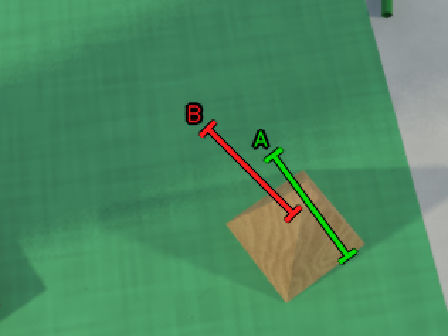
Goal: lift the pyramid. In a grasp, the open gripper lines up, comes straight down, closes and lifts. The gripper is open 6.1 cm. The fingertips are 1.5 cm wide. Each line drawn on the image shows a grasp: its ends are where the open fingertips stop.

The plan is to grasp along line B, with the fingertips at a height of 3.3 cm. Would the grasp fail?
Yes
